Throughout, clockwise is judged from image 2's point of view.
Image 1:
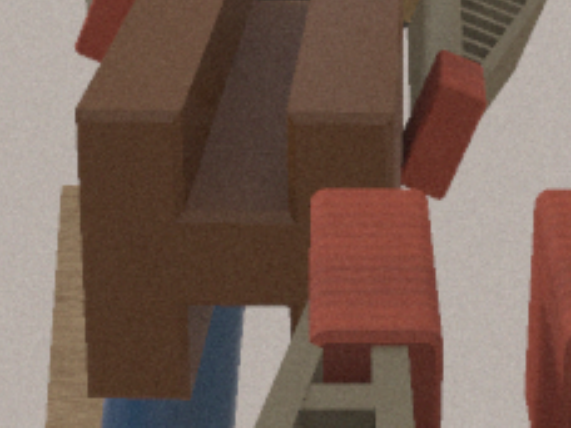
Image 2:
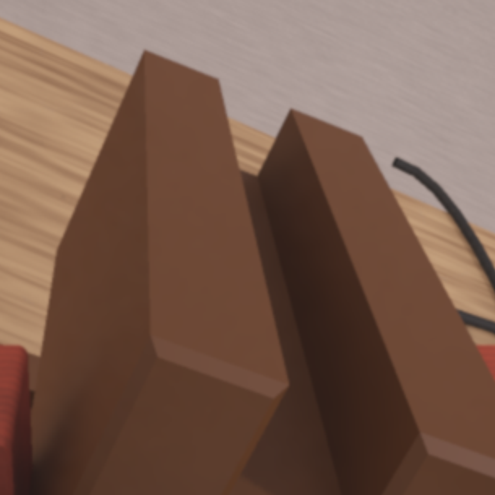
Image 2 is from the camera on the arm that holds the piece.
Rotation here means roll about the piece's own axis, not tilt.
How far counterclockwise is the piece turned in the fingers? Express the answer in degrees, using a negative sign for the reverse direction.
-23

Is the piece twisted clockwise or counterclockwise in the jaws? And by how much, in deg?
Clockwise, 23 degrees
